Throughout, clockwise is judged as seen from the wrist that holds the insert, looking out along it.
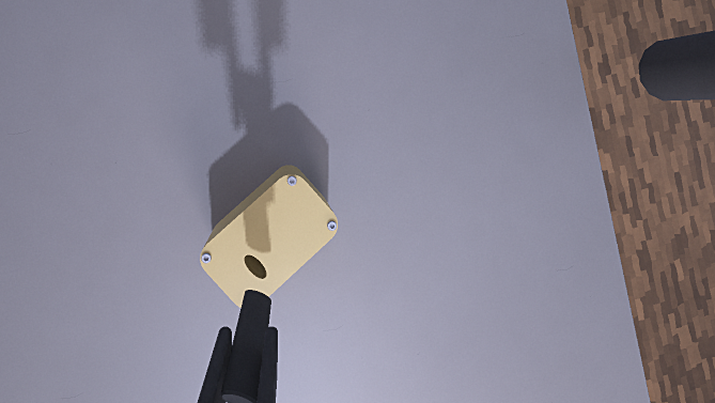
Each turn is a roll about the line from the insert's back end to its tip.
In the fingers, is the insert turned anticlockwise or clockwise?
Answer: clockwise
